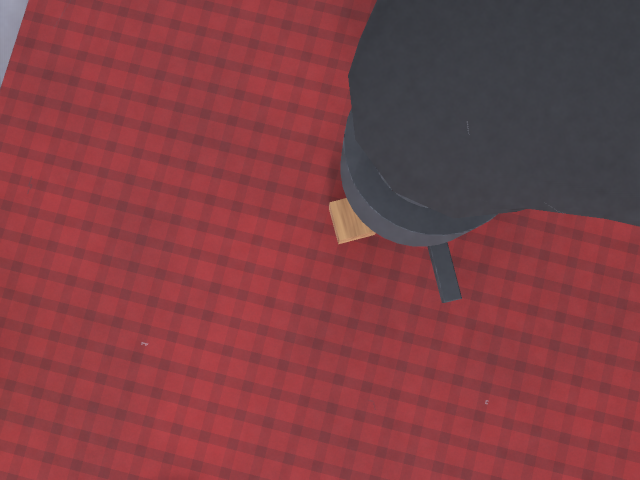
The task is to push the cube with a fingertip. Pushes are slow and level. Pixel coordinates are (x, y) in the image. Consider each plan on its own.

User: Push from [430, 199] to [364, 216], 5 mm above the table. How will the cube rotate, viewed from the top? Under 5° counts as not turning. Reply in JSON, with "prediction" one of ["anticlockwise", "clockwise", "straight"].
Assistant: {"prediction": "straight"}

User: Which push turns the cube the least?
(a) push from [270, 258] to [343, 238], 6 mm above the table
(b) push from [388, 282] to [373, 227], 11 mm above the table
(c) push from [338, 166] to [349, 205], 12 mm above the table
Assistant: (c)

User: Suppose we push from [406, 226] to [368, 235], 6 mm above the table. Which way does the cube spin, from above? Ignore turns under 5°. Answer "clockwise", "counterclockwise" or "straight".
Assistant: clockwise

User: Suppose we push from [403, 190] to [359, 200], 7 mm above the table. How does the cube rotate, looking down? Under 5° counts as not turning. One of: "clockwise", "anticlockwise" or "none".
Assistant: anticlockwise

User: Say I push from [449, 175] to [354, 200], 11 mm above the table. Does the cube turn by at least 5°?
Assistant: Yes.

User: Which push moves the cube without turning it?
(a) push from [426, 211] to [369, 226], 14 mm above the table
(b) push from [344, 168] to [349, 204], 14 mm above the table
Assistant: (b)
